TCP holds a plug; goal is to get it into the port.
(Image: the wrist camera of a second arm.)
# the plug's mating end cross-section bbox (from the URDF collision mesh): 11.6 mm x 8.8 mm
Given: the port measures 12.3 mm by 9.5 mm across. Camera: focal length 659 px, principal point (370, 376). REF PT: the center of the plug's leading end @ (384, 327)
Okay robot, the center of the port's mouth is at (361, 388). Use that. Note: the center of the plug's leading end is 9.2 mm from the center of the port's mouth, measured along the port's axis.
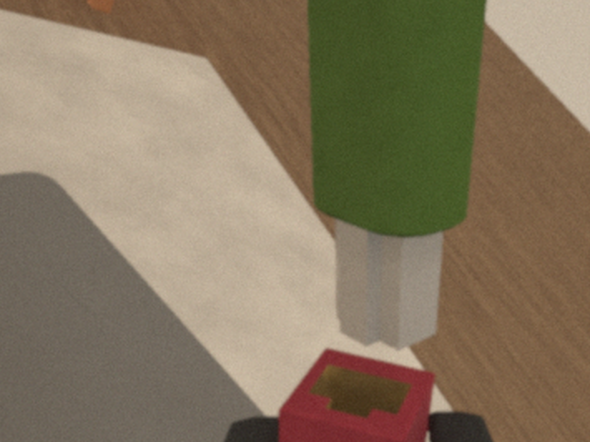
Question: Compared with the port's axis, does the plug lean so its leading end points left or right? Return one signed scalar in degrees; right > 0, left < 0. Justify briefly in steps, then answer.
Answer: Leading end at (384, 327)
30 mm back along its center line: (392, 72)
If it were straight, that would be at (404, 75)
The difference has a component of 12.5 px left
At about 9.62 px/mm, that's 12.5 / 9.62 = 1.3 mm
Its rear end leans asin(1.3 / 30) = 2° that way, so its leading end points right
=> 2

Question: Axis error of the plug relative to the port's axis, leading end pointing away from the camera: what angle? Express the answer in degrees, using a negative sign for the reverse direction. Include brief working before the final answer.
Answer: If it were straight, the plug would be seen about 60° from end-on
It's seen about 63° from end-on
Its rear end leans 63 - 60 = 3° away from the camera, so its leading end points towards the camera
=> -3

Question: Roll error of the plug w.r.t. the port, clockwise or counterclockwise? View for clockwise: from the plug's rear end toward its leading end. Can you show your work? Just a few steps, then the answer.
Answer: Across its leading end, its midline runs from (359, 337) to (409, 317)
Matched to the port, that would run from (374, 342) to (394, 313)
So it's rolled about 29° clockwise
=> Clockwise

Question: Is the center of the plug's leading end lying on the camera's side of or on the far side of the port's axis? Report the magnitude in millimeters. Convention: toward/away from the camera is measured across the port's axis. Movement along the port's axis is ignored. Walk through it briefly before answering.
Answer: Leading end at (384, 327), port at (361, 388)
Gap along the axis ≈ 9.2 mm
Pushed straight in, it lands at (380, 385)
Its miss has a component of 4.4 px away from the camera
Scale that way ≈ 4.27 px/mm
Offset = 4.4 / 4.27 = 1.0 mm
=> Far side, 1.0 mm

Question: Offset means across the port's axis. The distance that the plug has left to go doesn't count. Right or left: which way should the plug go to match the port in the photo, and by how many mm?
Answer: Left, 2.6 mm

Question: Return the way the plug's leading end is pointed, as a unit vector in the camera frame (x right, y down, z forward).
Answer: [-0.02, 0.85, 0.52]

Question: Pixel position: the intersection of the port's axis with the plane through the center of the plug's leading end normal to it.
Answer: (364, 330)

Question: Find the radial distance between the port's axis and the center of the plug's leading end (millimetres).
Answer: 2.8 mm
